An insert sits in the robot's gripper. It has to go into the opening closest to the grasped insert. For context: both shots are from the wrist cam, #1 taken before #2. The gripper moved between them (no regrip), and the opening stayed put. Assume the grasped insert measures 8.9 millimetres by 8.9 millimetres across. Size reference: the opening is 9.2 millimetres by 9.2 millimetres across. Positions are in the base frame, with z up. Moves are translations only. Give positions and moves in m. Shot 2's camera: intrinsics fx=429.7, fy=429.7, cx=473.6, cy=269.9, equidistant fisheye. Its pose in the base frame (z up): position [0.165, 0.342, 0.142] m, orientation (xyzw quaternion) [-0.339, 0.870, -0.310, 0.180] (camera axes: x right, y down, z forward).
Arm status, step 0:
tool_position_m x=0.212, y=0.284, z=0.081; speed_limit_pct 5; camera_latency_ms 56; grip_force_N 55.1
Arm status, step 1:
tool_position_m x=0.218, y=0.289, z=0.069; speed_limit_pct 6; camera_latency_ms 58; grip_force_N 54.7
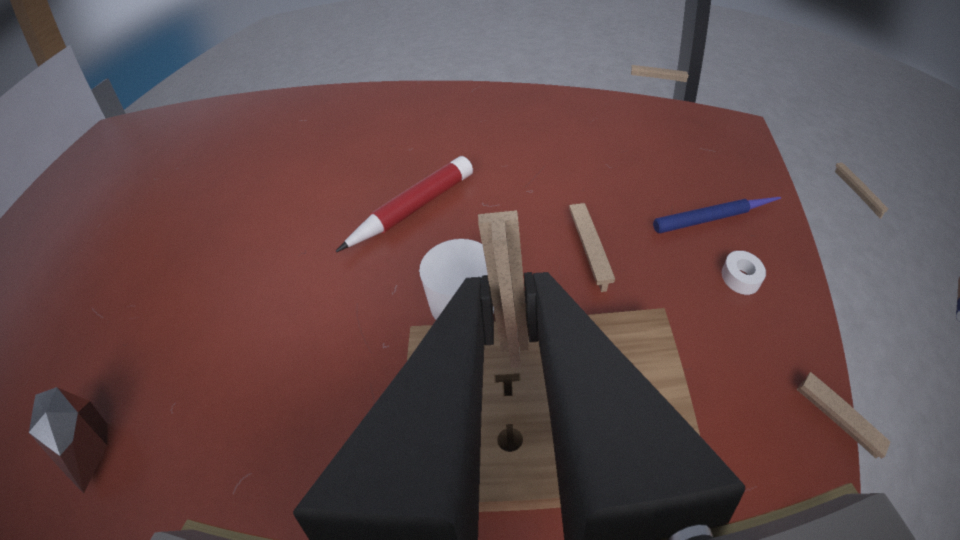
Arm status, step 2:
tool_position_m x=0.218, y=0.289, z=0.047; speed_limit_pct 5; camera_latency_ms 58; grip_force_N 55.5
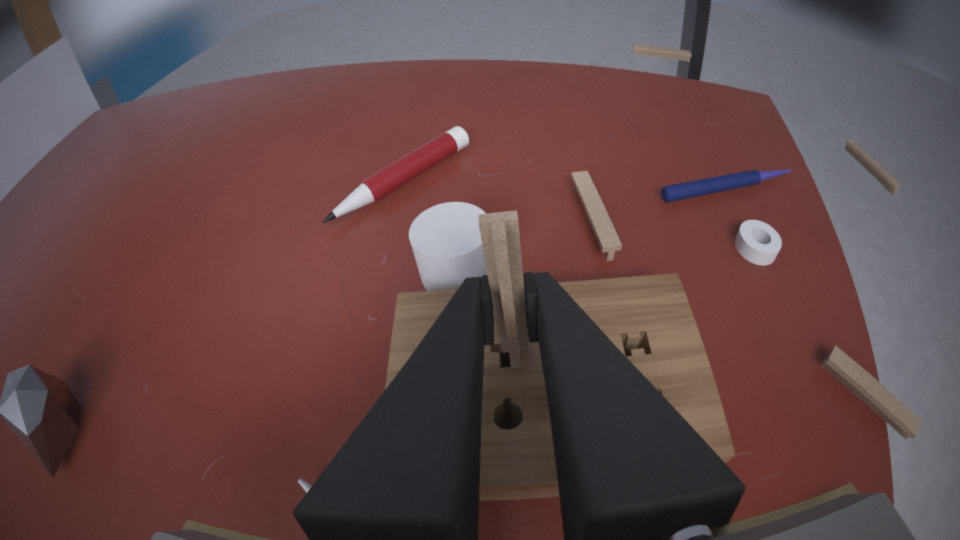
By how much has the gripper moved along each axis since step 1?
x=0.000, y=0.000, z=-0.022
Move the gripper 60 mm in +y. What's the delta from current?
x=0.000, y=0.060, z=0.000
